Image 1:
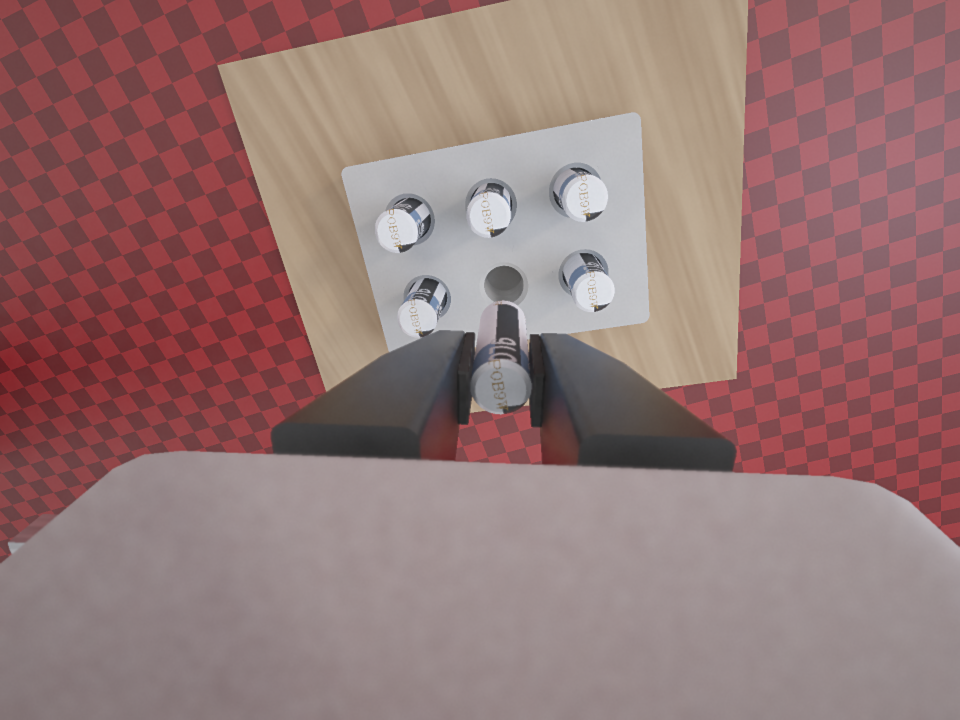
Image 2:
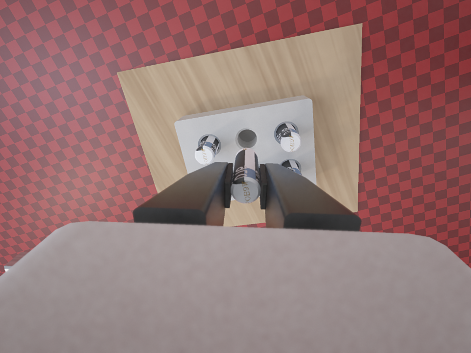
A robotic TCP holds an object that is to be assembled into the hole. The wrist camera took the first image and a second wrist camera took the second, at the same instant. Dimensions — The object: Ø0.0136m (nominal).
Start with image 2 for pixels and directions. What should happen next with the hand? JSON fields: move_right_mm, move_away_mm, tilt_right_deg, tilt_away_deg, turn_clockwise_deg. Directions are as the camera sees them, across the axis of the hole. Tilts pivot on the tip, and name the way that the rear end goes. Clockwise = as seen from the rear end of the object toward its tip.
{"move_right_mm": 0.0, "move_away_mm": -0.5, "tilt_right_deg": 0, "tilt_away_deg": 0, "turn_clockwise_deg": 0}
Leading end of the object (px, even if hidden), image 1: (502, 321)
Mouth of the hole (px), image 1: (503, 286)
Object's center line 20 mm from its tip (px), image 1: (502, 346)
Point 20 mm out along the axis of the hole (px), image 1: (503, 302)
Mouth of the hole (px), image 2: (247, 139)
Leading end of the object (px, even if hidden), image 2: (246, 157)
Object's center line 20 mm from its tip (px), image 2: (246, 170)
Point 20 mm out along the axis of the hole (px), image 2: (247, 147)
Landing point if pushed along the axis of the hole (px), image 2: (247, 140)
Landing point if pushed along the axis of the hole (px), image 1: (503, 285)
